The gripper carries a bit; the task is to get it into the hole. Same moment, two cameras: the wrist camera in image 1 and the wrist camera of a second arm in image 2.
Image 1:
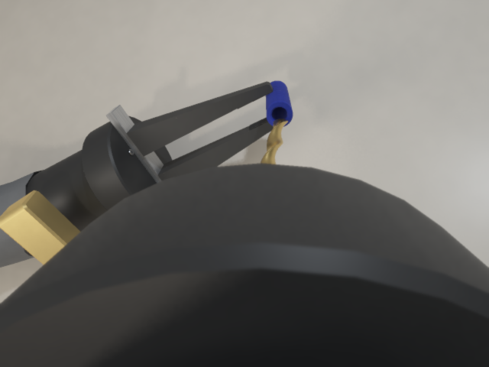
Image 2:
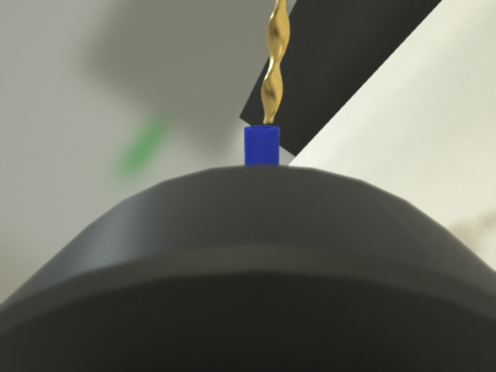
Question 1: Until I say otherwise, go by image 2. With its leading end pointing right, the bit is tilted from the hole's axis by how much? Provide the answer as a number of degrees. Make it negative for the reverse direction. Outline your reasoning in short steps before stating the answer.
Leading end at (268, 121)
30 mm back along its center line: (275, 53)
If it were straight, that would be at (268, 52)
The difference has a component of 6.8 px right
At about 2.33 px/mm, that's 6.8 / 2.33 = 2.9 mm
Its rear end leans asin(2.9 / 30) = 6° that way, so its leading end points left
=> -6

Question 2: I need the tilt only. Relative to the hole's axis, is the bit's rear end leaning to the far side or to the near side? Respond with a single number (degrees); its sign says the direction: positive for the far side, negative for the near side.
-15

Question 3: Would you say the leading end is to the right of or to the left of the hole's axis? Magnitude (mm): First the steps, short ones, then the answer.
Leading end at (268, 121), hole at (261, 127)
Gap along the axis ≈ 3.1 mm
Pushed straight in, it lands at (268, 127)
Its miss has a component of 6.8 px right
Scale that way ≈ 2.13 px/mm
Offset = 6.8 / 2.13 = 3.2 mm
=> right, 3.2 mm

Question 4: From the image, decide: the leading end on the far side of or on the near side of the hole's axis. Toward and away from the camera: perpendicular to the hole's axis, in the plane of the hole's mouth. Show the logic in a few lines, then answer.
Image 2: leading end at (268, 121), hole at (261, 127)
Image 1: leading end at (280, 121), hole at (279, 115)
Let g be the gap along the axis, d the offset away from image 2's camera, and s the offset to the right in image 2
s ≈ 3.2 mm
In image 2 it looks 2.9 mm out along the axis: 0.99 g + 0.12 d = 2.9
In image 1 it looks 0.0 mm across the axis (right is positive): 0.95 d + 0.3 s = 0.0
Solving: g = 3.1 mm, d = -1.0 mm
=> near side
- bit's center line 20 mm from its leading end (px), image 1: (275, 140)
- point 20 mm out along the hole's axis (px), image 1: (281, 126)
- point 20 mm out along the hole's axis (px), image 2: (261, 83)
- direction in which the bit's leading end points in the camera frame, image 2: [-0.07, 0.85, 0.52]
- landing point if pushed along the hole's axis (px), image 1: (280, 120)
